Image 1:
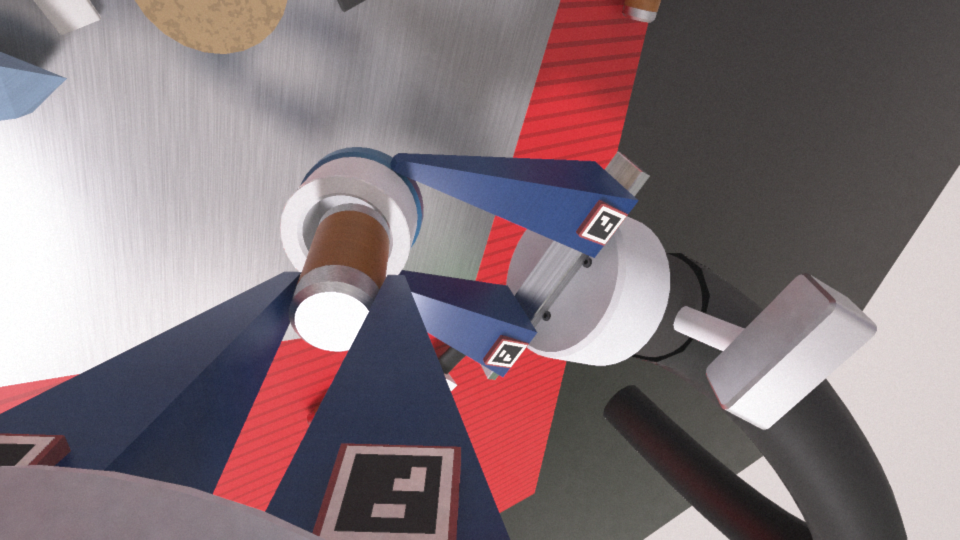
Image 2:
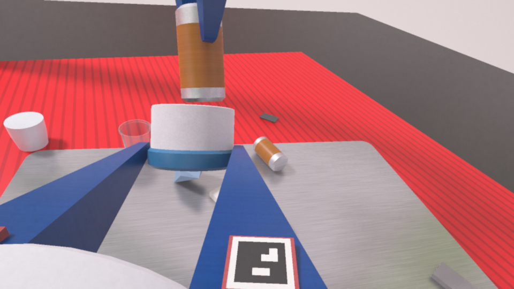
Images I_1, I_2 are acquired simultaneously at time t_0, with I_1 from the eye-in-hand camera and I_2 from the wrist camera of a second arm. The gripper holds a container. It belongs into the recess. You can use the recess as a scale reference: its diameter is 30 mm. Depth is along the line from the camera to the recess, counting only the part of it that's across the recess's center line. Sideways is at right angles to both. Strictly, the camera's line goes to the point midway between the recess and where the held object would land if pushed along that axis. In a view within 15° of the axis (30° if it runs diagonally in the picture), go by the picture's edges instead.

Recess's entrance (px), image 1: [345, 238]
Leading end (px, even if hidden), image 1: [355, 232]
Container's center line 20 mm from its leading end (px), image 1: [347, 265]
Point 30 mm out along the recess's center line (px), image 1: [321, 279]
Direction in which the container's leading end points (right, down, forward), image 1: [-0.08, -0.55, 0.83]
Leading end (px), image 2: [203, 101]
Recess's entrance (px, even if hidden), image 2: [194, 108]
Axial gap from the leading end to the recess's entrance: 3.6 mm
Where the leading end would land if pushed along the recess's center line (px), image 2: [203, 108]
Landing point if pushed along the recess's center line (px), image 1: [357, 228]

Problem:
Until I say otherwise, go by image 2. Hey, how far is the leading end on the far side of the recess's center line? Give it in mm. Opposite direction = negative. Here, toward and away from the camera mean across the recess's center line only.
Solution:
-3.2

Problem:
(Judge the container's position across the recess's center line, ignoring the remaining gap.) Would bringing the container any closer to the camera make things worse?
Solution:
Yes

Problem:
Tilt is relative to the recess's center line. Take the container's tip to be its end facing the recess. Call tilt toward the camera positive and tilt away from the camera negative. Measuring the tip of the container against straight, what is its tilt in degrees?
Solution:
-7°

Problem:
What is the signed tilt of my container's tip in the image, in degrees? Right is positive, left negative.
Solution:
5°
